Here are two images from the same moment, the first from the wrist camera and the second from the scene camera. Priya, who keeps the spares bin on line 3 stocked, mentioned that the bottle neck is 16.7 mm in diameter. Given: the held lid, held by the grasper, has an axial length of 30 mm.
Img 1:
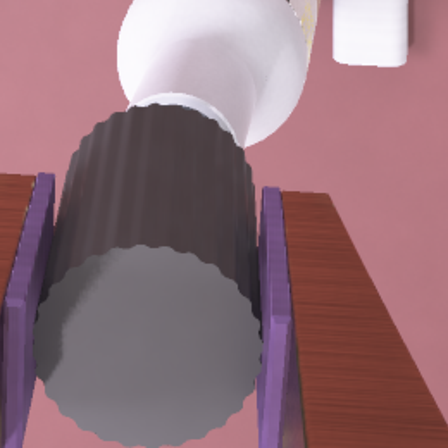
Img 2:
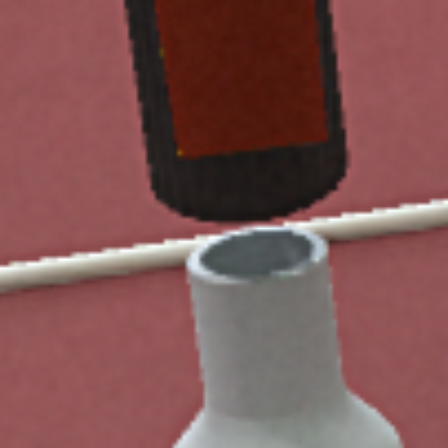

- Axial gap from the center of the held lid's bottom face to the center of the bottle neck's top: 10.4 mm
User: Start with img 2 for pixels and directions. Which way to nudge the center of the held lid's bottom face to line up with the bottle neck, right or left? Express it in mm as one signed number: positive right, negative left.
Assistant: -0.4
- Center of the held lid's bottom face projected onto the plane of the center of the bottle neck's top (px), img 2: (260, 251)
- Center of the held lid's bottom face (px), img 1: (159, 190)
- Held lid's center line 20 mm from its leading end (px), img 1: (151, 287)
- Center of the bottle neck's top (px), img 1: (176, 152)
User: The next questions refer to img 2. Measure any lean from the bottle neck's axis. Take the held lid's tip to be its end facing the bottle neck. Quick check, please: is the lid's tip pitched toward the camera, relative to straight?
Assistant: No
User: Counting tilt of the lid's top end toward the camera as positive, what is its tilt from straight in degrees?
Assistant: 8.6°
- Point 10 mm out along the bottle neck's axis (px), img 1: (162, 191)
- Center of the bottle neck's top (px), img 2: (256, 253)
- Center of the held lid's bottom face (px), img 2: (249, 172)
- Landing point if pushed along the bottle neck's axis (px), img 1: (174, 149)
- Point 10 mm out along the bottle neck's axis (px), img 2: (246, 176)
